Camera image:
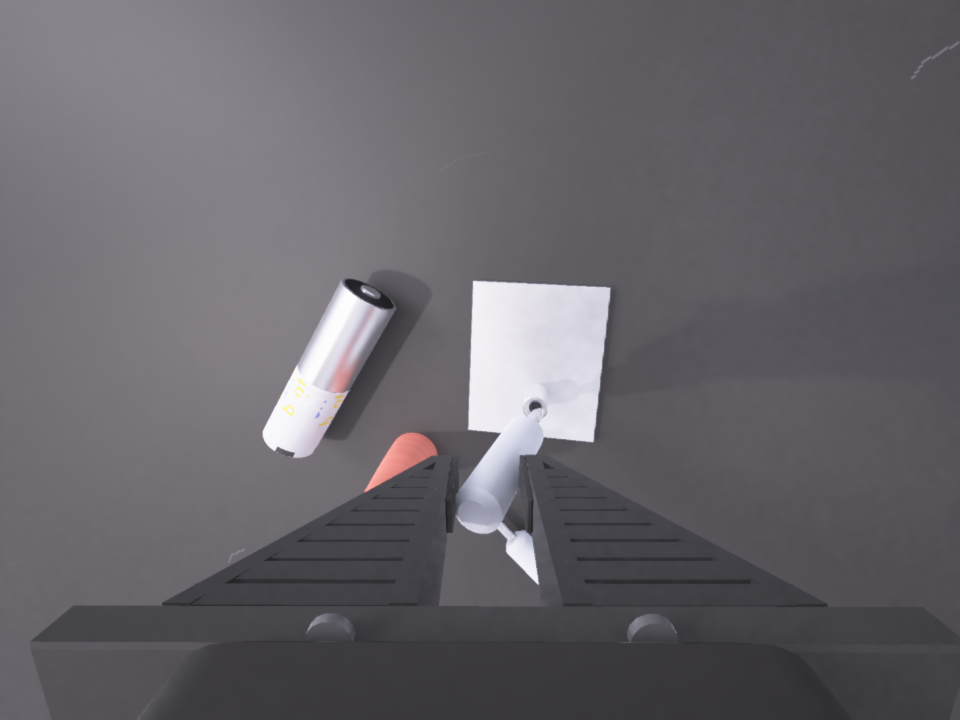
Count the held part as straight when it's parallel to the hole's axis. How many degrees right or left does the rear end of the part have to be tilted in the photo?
11° right.

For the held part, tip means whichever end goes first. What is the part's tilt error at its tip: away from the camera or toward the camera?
The tip is off by 2° toward the camera.

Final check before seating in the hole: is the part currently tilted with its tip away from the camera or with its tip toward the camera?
It is tilted with its tip 2° toward the camera.

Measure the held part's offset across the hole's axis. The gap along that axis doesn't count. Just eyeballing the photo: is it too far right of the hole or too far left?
It's too far right.

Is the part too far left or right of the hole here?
right

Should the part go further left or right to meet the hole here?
left
